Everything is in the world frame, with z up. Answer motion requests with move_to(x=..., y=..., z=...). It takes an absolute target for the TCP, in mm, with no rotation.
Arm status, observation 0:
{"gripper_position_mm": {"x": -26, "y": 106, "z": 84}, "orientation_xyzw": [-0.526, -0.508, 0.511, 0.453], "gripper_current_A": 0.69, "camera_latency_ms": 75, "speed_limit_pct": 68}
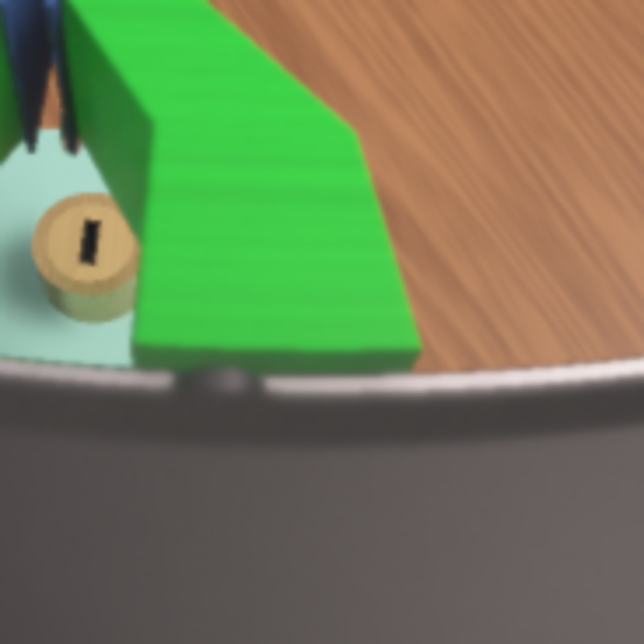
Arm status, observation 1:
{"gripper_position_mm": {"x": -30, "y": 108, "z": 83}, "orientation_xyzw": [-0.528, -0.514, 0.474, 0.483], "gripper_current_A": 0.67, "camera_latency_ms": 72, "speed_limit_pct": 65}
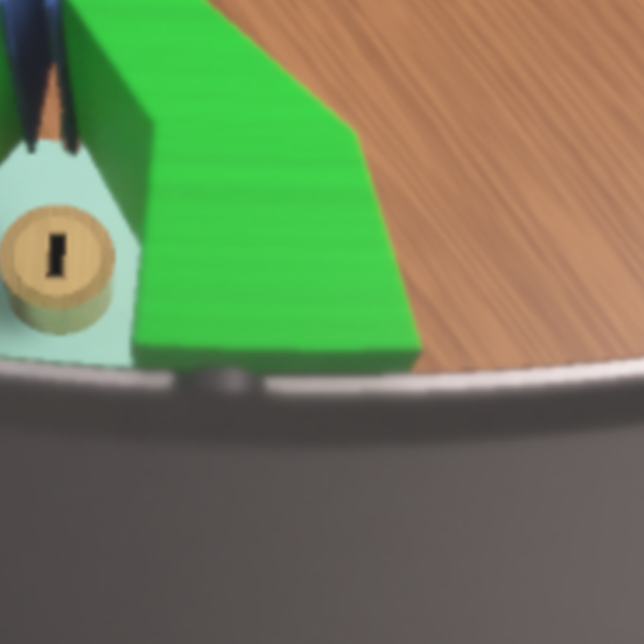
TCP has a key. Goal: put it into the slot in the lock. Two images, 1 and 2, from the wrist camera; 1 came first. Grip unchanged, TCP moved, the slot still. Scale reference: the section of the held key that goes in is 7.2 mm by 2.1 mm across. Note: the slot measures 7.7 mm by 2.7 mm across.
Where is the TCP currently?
{"x": -30, "y": 108, "z": 83}

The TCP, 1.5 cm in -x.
move_to(x=-45, y=108, z=83)

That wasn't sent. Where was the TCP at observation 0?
{"x": -26, "y": 106, "z": 84}

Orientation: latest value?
[-0.528, -0.514, 0.474, 0.483]
